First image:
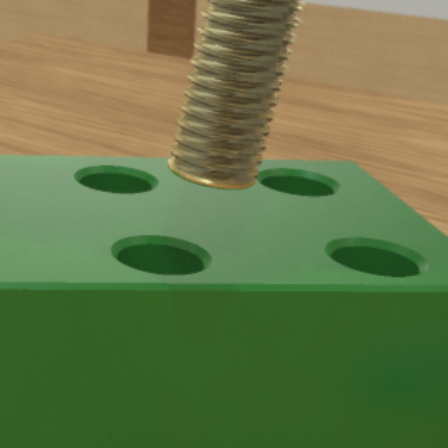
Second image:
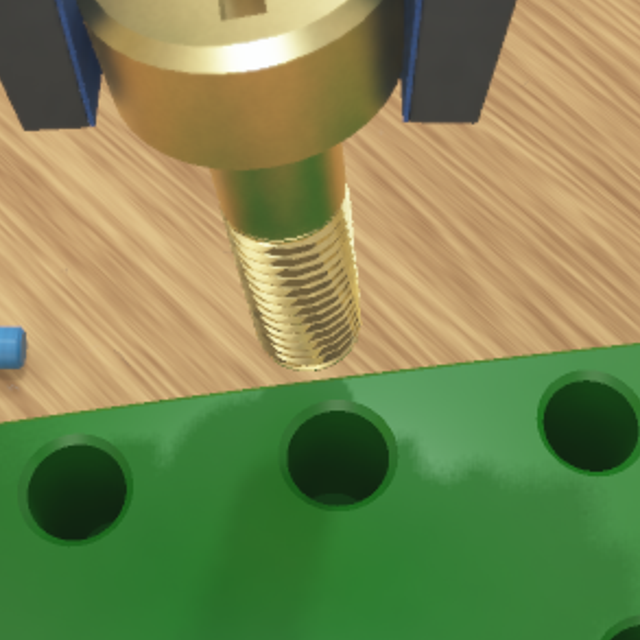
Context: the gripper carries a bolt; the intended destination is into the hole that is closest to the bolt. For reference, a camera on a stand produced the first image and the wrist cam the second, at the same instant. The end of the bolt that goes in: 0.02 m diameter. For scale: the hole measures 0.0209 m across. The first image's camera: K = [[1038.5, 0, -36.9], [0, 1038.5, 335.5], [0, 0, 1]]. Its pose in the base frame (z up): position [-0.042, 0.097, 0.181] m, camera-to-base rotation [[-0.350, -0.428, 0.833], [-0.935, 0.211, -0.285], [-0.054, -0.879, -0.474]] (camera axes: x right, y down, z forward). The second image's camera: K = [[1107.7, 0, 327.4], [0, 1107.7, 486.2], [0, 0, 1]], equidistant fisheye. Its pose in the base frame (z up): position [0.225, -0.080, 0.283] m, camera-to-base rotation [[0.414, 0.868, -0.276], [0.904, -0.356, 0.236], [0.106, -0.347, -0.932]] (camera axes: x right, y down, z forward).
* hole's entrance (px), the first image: (161, 254)
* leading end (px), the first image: (210, 174)
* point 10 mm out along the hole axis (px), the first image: (166, 215)
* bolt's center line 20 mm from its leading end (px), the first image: (234, 83)
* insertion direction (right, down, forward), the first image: [-0.04, 0.88, 0.47]
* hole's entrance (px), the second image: (338, 454)
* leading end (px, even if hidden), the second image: (309, 326)
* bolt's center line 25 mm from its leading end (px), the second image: (295, 256)
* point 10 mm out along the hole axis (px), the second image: (339, 435)
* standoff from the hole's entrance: 25.9 mm
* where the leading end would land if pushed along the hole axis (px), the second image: (309, 384)
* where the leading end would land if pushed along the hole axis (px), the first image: (193, 282)

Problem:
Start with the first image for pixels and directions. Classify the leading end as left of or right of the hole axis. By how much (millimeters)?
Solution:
8.4 mm right

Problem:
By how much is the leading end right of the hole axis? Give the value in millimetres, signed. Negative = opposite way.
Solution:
8.4

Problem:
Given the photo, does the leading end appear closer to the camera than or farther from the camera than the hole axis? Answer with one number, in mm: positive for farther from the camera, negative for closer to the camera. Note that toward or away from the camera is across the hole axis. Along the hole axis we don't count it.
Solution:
-14.3

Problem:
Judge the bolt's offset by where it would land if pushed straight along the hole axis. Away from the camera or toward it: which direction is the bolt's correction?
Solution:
Away from the camera.
